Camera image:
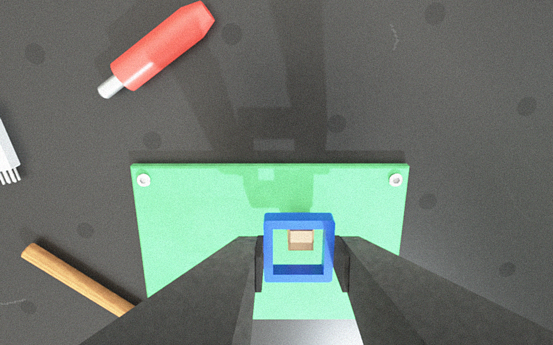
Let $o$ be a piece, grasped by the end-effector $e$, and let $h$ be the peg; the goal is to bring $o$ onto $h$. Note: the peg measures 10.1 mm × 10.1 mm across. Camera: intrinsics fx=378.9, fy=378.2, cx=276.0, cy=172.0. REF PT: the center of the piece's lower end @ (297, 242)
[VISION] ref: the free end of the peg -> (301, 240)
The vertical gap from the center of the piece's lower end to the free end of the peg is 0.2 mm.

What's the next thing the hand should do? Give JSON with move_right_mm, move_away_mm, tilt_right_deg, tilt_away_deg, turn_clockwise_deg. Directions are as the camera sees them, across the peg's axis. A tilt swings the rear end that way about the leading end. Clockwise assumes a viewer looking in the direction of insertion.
{"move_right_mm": 1.5, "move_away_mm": -0.6, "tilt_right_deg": 0, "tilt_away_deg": 0, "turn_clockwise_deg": 0}
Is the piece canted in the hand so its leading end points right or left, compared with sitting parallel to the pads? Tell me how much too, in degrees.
0°
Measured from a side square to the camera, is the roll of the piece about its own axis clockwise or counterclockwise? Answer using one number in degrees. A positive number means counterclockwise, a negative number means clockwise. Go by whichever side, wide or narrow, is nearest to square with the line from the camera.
-7
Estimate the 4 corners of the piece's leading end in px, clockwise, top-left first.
(263, 212), (332, 212), (329, 271), (264, 271)
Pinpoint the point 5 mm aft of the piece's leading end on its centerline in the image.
(298, 249)
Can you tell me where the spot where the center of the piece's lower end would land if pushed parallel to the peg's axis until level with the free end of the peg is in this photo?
(297, 242)
